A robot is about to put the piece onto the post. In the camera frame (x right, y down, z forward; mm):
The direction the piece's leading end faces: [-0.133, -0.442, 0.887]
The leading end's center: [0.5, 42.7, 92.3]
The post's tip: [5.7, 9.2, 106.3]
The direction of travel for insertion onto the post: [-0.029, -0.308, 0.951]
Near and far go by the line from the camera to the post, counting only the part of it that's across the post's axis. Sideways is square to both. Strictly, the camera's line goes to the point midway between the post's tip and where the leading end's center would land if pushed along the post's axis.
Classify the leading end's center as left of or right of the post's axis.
left
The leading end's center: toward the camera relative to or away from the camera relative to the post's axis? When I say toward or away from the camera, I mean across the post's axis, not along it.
away
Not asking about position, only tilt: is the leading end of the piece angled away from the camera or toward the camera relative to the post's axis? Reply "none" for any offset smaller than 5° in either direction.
toward
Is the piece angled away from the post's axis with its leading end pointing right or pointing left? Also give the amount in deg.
left, 5°
